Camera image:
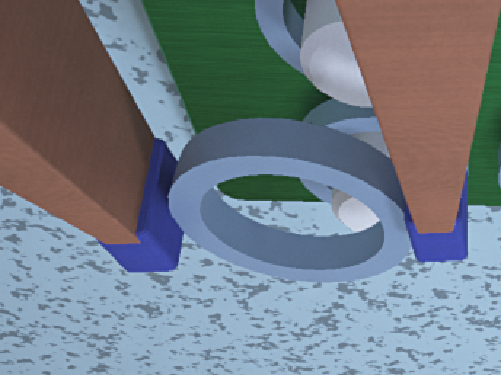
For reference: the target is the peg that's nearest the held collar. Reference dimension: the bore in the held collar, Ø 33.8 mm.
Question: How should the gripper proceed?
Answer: Tilt the held collar's tail end 3° right, pivoting on its leading end. Move the held collar 9.4 mm right and 8.9 mm closer to the camera. Then push it straight on.
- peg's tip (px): (362, 73)
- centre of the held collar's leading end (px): (301, 190)
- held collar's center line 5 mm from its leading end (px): (297, 212)
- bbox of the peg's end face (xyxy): [309, 36, 414, 106]
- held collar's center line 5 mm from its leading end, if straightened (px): (298, 212)
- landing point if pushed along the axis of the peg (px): (312, 95)
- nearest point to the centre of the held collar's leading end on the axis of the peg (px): (354, 170)
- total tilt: 4°
